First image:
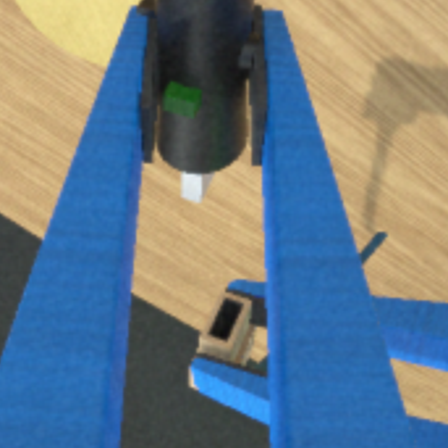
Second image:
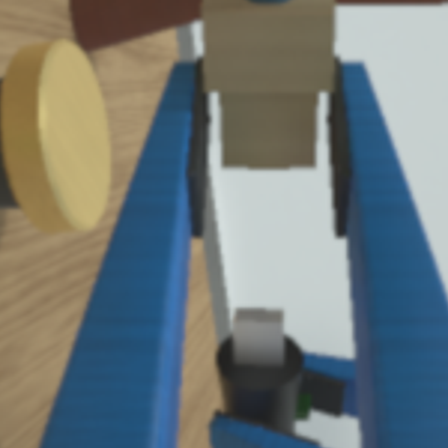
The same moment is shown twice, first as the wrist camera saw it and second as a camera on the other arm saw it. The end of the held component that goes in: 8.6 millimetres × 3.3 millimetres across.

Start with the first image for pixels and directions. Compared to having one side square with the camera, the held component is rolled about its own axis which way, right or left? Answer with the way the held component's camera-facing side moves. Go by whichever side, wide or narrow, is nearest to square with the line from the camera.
left
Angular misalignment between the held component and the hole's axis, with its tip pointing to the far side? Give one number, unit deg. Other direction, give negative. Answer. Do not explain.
0
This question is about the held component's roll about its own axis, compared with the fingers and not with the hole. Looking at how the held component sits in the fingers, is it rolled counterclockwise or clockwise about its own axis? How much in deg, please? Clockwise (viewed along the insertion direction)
clockwise, 19 degrees
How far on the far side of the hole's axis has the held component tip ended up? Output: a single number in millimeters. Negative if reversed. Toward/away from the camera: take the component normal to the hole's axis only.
3.9
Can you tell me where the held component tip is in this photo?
(200, 182)
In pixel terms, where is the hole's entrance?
(226, 319)
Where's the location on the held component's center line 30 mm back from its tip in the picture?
(204, 48)
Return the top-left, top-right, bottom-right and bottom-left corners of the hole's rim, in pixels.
(225, 298), (242, 304), (226, 340), (209, 334)
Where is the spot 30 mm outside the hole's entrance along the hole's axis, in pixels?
(233, 239)
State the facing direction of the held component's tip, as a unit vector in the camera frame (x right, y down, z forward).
[-0.03, 0.76, 0.65]
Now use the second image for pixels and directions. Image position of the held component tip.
(258, 315)
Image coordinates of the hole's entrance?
(268, 152)
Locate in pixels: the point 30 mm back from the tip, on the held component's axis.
(260, 413)
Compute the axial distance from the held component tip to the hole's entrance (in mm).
40.9 mm
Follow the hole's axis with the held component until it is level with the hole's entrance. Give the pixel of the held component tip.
(256, 121)
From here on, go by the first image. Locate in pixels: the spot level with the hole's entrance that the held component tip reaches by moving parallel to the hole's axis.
(197, 301)
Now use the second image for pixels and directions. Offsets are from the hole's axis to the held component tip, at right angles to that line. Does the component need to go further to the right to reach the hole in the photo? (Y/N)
Y
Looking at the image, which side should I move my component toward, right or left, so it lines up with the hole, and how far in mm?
Right, 1.6 mm
